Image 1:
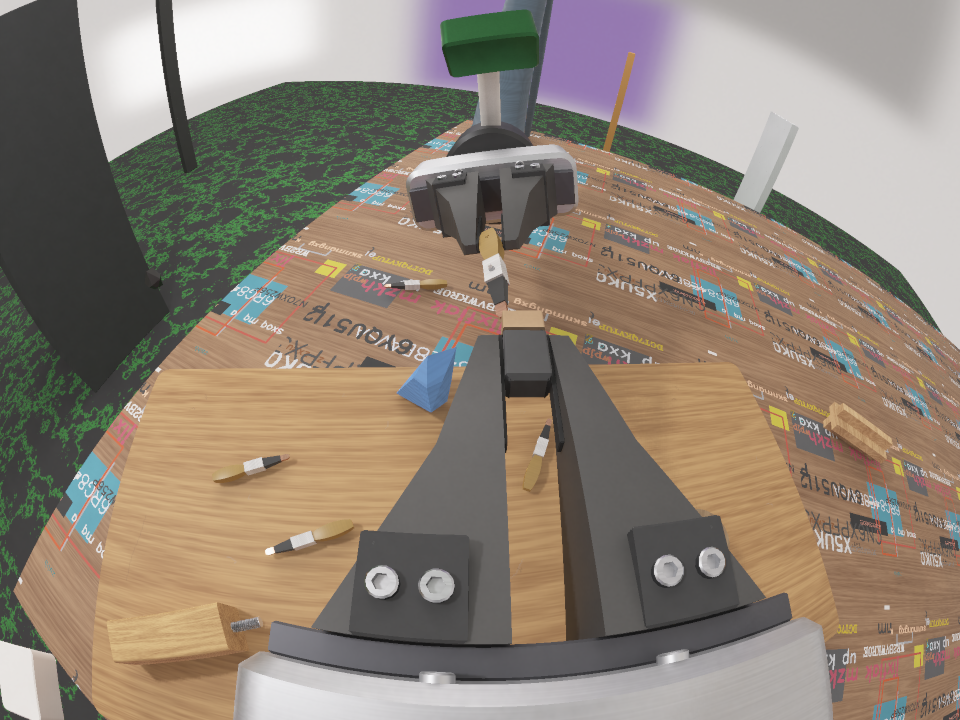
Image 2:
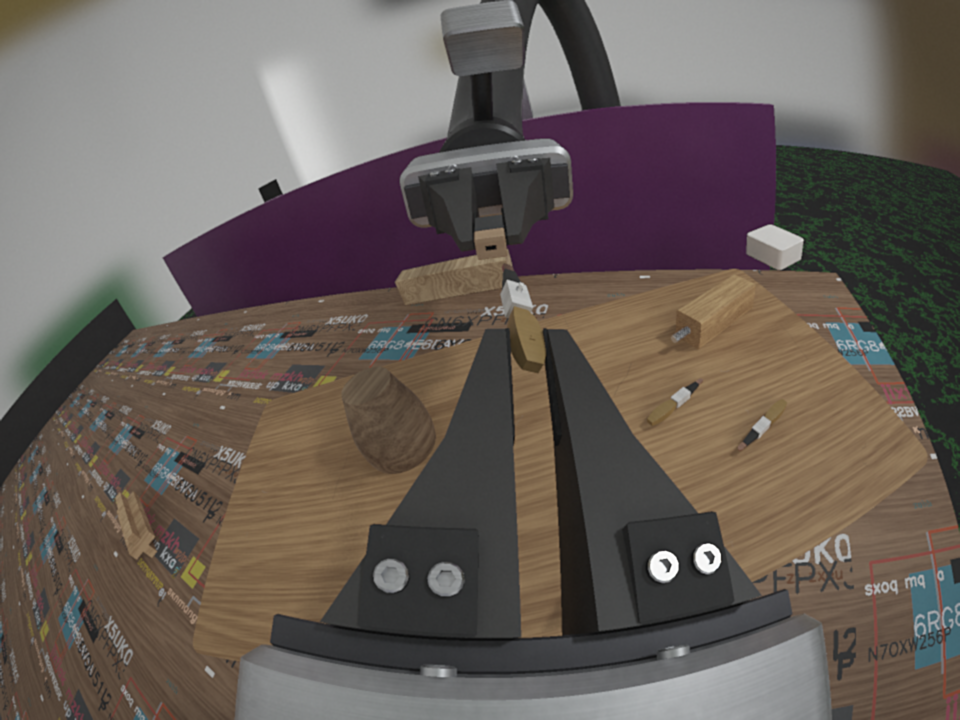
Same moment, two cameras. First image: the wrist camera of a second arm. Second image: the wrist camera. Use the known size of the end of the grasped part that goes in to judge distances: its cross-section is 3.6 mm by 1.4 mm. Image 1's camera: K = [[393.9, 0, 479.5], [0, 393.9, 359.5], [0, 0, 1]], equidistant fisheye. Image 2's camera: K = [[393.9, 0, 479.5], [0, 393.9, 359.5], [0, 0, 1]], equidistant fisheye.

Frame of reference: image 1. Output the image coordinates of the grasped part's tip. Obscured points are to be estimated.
(502,316)
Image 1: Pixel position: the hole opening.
(521,321)
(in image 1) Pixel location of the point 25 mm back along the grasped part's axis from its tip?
(495,271)
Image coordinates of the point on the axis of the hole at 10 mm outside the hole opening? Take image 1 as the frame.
(518,299)
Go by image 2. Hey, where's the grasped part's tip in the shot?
(506,264)
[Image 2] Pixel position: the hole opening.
(491,247)
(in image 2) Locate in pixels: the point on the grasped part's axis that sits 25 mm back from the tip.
(516,302)
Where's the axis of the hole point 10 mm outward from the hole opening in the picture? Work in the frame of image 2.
(491,259)
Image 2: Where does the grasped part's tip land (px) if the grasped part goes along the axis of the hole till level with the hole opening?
(505,256)
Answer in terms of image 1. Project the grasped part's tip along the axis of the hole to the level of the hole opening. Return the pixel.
(503,332)
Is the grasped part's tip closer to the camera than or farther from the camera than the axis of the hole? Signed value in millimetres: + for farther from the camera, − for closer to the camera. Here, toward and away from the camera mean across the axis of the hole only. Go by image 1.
3.7
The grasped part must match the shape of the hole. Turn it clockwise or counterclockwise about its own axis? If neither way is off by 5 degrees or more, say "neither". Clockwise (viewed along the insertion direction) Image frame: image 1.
counterclockwise
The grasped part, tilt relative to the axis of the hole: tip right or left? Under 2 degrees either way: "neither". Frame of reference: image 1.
right
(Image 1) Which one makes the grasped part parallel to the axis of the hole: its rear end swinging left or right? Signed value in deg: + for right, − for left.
4
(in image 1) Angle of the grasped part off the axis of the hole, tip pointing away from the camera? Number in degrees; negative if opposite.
-1
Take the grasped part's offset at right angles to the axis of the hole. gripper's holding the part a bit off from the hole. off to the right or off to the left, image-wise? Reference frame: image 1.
to the left
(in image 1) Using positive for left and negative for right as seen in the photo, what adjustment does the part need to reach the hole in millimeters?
-5.2 mm
